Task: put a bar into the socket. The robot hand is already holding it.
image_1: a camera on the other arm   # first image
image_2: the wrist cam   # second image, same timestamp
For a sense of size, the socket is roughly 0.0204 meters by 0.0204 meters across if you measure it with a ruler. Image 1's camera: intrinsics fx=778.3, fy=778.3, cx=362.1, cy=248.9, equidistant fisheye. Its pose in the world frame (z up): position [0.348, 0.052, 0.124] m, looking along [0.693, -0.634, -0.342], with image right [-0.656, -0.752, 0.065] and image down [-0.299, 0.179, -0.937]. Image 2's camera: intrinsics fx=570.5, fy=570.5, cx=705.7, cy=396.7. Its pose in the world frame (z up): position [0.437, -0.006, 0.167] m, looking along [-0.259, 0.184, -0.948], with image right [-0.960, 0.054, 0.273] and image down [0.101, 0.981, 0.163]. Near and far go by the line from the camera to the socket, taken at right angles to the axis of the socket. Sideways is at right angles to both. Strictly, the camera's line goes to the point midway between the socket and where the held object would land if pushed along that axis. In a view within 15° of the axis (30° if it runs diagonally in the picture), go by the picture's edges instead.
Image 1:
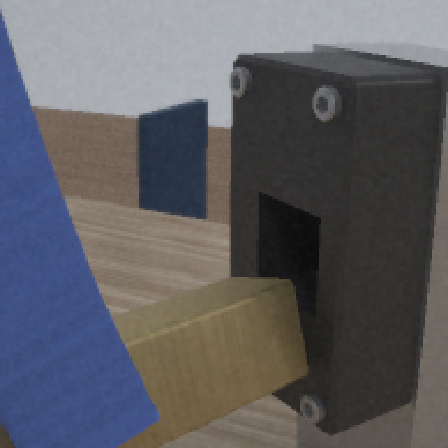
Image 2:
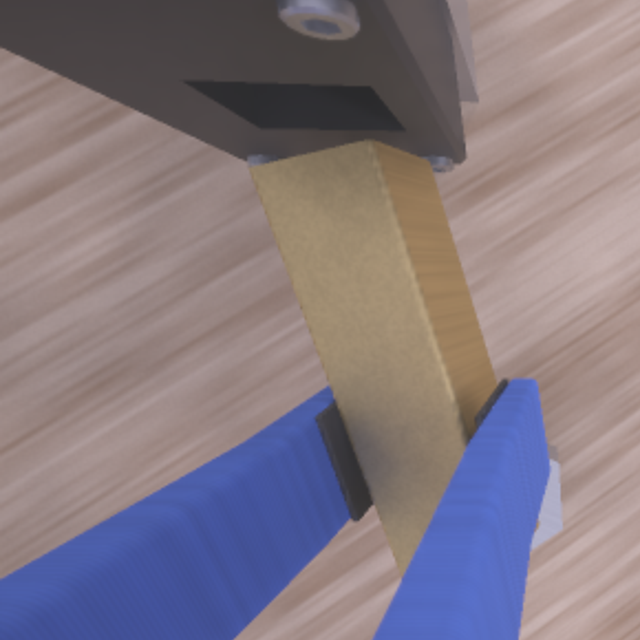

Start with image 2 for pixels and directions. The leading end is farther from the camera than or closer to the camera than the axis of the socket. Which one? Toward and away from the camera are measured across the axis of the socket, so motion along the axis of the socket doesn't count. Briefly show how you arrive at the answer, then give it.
Image 2: leading end at (347, 165), socket at (310, 109)
Image 1: leading end at (266, 325), socket at (286, 252)
Let g be the gap along the axis, d the offset away from image 2's camera, and s the offset to the right in image 2
s ≈ 3.6 mm
In image 2 it looks 7.9 mm out along the axis: 0.96 g + 0.27 d = 7.9
In image 1 it looks 13.5 mm across the axis (down is positive): 0.76 d + 0.65 s = 13.5
Solving: g = 4.1 mm, d = 14.7 mm
Answer: Farther

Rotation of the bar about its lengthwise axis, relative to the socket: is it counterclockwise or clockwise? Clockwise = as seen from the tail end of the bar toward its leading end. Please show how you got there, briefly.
Across its leading end, its midline runs from (290, 178) to (404, 151)
Matched to the socket, that would run from (280, 175) to (410, 155)
So it's rolled about 16° counterclockwise
Answer: Counterclockwise

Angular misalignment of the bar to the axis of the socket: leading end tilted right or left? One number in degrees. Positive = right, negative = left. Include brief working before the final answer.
Leading end at (347, 165)
50 mm back along its center line: (441, 445)
If it were straight, that would be at (394, 454)
The difference has a component of 47.5 px right
At about 6.09 px/mm, that's 47.5 / 6.09 = 7.8 mm
Its tail end leans asin(7.8 / 50) = 9° that way, so its leading end points left
Answer: -9

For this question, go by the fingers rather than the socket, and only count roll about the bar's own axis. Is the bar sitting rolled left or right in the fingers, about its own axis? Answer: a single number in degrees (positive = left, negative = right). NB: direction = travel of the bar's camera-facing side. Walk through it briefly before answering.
Across its leading end, its midline runs from (290, 178) to (404, 151)
Square in the fingers, that would run from (290, 178) to (404, 151)
So it's rolled about 0°
Answer: 0

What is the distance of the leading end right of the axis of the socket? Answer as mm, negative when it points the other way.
3.6

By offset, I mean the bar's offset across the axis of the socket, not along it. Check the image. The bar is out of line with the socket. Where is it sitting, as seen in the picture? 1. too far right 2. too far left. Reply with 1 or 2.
1
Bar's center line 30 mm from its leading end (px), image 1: (147, 373)
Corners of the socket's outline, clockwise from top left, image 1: (259, 191), (320, 218), (315, 317), (257, 283)
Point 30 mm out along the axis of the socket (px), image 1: (151, 283)
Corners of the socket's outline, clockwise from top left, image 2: (179, 79), (370, 86), (406, 131), (260, 128)
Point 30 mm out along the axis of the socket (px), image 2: (347, 324)
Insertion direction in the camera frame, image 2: [-0.06, -0.98, -0.18]
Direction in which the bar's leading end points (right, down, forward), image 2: [-0.21, -0.95, -0.23]
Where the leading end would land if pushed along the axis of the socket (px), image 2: (343, 138)
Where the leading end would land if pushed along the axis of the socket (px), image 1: (283, 320)

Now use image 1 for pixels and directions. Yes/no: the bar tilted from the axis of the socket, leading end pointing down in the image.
No
